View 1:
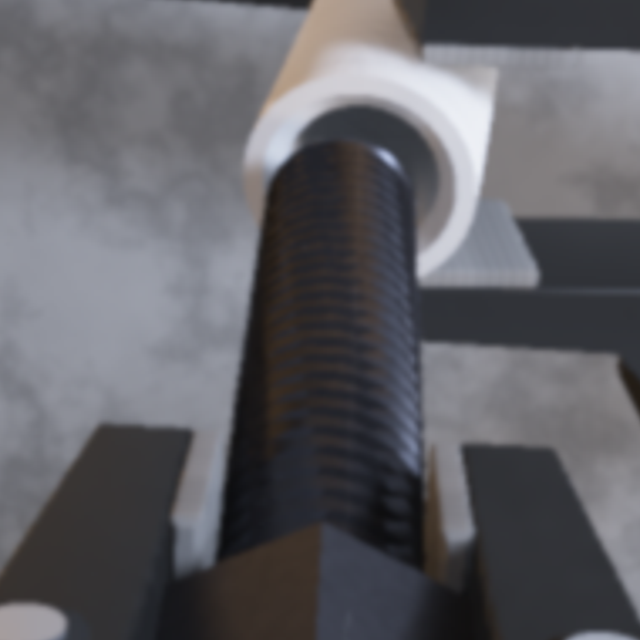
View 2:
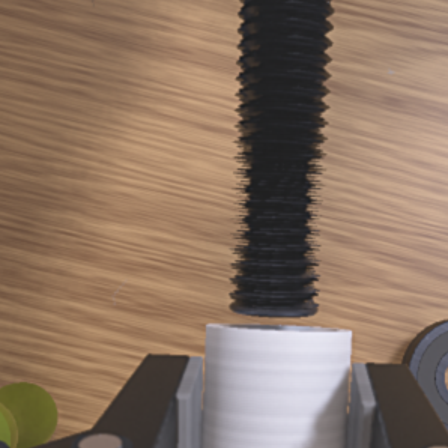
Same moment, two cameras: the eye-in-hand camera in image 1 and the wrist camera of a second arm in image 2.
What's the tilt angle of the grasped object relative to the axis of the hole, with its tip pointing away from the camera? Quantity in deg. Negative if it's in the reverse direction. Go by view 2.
7
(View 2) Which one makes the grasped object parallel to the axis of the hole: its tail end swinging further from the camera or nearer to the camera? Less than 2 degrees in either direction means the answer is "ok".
Further
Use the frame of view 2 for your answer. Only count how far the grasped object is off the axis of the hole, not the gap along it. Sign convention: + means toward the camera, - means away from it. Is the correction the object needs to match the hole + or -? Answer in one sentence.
The correction is +.
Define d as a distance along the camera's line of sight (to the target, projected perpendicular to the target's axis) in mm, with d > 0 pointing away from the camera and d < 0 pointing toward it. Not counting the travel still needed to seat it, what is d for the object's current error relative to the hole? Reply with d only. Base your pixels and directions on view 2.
1.6
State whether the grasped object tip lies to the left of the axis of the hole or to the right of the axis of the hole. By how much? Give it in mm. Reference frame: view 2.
Left, 1.1 mm
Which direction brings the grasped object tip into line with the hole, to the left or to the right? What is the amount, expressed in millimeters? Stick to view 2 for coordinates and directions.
Right, 1.1 mm
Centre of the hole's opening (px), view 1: [359, 185]
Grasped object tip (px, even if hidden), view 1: [340, 203]
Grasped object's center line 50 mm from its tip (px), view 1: [324, 492]
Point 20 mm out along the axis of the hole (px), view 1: [331, 275]
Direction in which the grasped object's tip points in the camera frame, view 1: [0.01, -0.51, 0.86]
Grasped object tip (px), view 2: [273, 311]
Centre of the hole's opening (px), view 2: [279, 327]
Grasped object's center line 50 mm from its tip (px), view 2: [286, 8]
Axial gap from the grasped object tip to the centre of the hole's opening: 2.7 mm
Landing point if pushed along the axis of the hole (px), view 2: [272, 327]
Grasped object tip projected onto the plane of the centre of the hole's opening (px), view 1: [343, 192]
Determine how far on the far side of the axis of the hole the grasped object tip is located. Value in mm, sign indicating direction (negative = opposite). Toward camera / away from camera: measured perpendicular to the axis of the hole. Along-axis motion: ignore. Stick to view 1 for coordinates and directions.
1.3
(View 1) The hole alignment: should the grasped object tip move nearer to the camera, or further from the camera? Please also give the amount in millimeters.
Nearer, 1.3 mm
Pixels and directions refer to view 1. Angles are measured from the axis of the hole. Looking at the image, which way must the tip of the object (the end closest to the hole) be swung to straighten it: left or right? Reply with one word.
right
